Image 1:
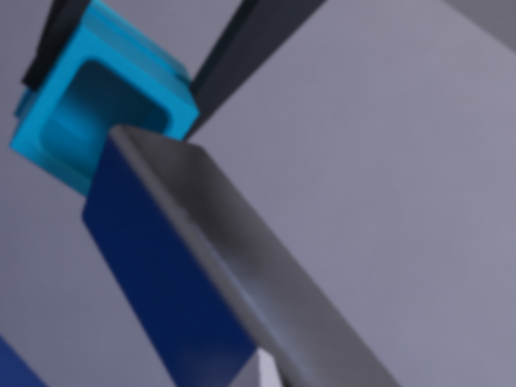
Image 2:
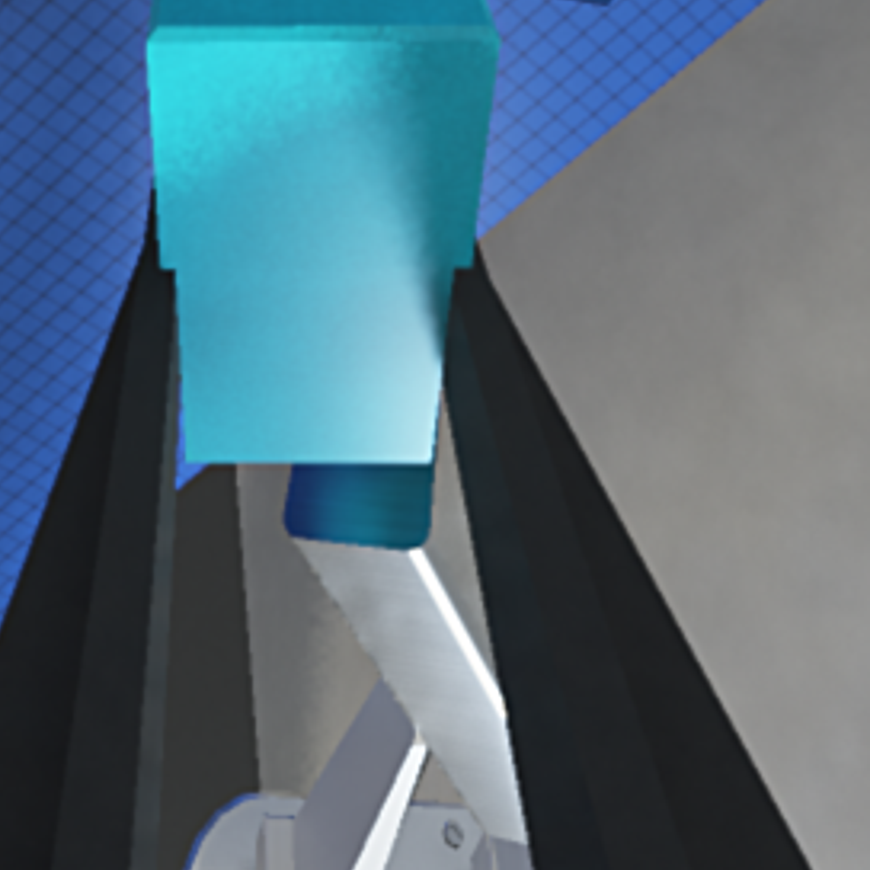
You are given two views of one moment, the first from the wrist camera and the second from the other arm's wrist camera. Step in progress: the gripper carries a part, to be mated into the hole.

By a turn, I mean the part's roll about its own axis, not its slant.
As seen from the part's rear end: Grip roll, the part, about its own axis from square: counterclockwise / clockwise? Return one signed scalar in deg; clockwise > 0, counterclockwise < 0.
-15
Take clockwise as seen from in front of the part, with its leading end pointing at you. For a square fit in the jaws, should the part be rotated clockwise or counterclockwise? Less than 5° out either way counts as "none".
Counterclockwise
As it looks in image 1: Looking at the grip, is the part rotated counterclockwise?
Yes
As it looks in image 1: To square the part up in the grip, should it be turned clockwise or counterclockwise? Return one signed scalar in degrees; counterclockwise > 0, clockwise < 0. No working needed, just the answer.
-15
